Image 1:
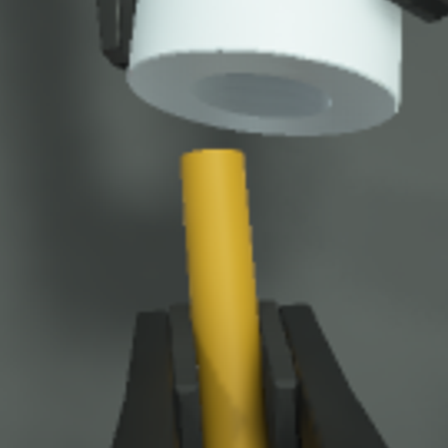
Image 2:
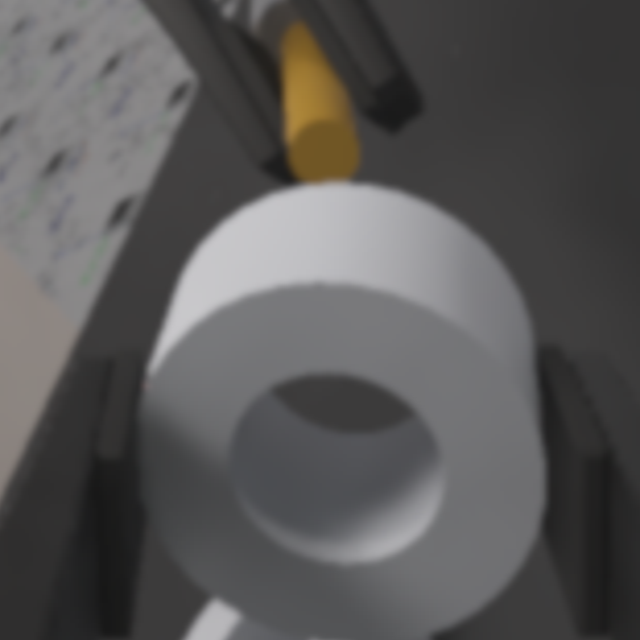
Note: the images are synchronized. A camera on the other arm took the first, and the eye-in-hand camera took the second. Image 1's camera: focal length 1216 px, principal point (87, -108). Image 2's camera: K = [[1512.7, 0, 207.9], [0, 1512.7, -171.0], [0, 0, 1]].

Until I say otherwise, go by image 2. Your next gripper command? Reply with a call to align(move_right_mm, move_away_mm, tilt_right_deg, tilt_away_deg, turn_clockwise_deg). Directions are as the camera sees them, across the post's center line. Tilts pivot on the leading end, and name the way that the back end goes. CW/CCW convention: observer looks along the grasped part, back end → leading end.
align(0.3, -15.7, 8, -6, 0)
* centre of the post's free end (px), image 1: (211, 156)
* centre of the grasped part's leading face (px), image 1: (260, 96)
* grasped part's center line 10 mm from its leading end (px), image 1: (266, 22)
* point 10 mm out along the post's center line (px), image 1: (204, 70)
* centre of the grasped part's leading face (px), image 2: (349, 349)
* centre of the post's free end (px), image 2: (324, 153)
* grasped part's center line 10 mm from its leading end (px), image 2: (341, 413)
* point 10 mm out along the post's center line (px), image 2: (329, 187)
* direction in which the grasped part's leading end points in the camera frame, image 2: [0.15, -0.22, 0.96]
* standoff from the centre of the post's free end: 10 mm
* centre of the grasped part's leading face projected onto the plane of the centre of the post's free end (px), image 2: (342, 305)
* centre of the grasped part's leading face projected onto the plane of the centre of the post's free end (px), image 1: (268, 177)
